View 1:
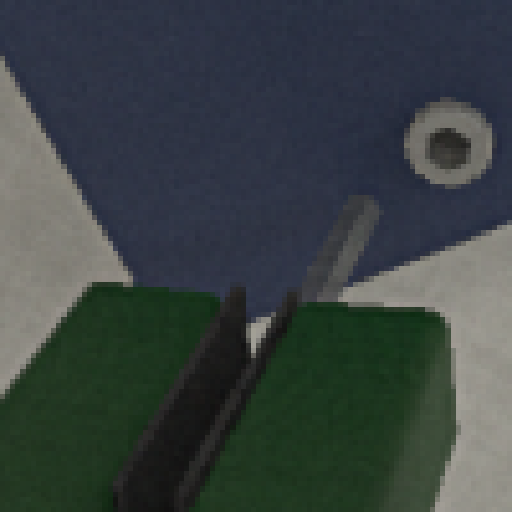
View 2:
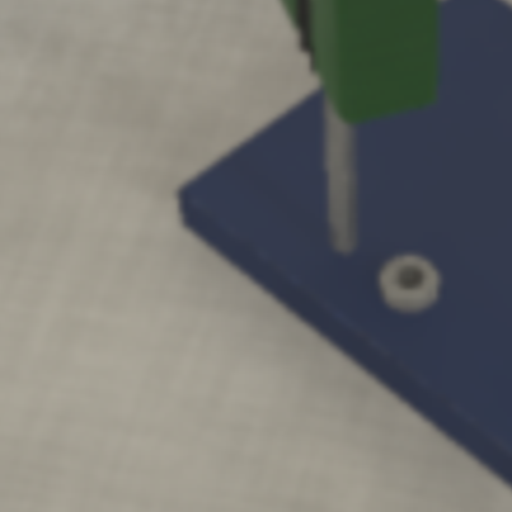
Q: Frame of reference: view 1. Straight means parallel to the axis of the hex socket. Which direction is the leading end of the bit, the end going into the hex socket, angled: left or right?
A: right

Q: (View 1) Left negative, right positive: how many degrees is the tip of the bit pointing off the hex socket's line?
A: 3°

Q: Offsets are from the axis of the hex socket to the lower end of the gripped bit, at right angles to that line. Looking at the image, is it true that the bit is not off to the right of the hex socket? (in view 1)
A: Yes

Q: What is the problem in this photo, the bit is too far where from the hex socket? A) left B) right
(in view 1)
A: A

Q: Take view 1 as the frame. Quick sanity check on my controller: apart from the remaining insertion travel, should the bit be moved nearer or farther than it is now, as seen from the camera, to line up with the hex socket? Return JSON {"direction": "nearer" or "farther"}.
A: {"direction": "nearer"}
